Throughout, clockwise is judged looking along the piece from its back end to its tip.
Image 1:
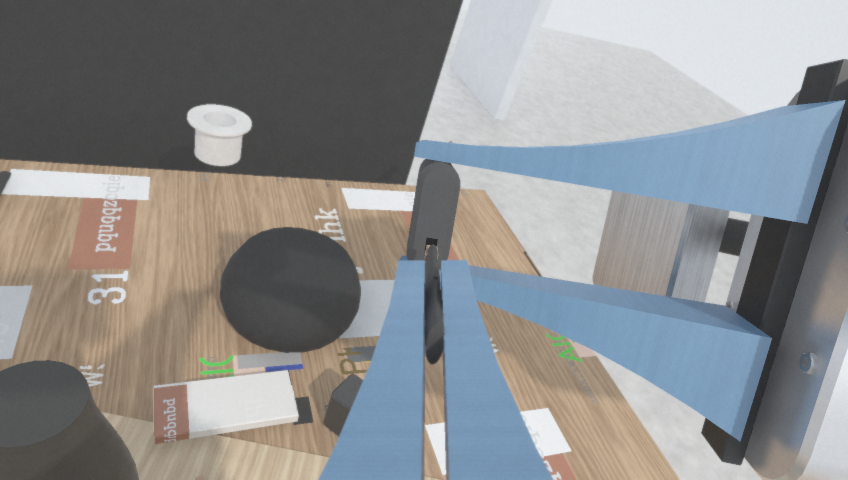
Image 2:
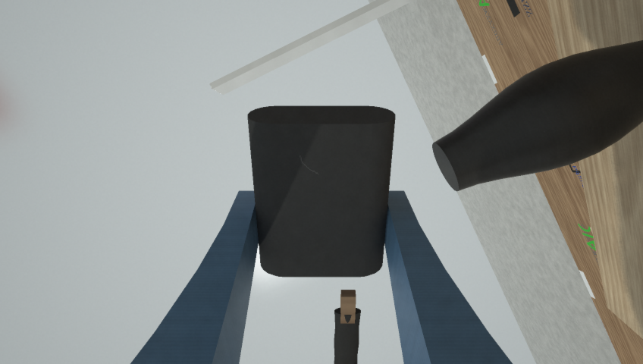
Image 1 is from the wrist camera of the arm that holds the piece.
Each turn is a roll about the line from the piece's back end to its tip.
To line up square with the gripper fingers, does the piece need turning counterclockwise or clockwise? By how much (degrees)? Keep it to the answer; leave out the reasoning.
Counterclockwise, 10°
